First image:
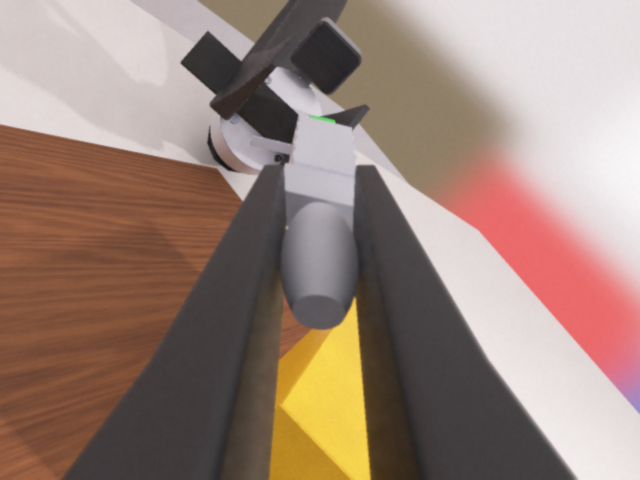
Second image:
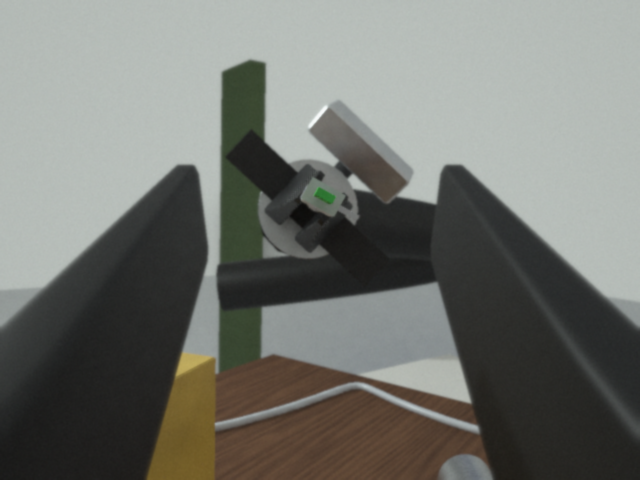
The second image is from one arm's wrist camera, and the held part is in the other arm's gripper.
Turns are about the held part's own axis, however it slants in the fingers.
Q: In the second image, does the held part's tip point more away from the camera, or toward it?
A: Toward
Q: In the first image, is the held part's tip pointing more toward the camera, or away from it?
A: Away
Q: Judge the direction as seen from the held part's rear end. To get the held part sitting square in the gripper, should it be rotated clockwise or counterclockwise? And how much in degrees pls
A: Counterclockwise, 14°
